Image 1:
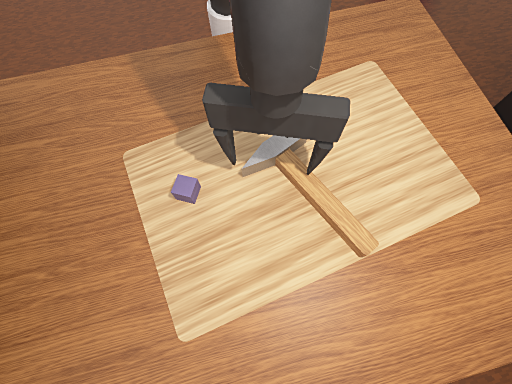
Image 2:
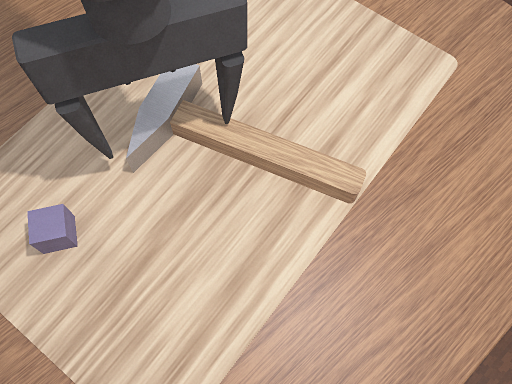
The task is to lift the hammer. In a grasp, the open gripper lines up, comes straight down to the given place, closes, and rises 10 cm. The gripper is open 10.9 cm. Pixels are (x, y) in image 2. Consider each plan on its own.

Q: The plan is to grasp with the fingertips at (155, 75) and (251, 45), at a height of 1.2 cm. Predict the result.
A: A finger catches its edge, and pushes it aside.

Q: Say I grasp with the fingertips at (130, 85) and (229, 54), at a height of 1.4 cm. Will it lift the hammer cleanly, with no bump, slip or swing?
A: No
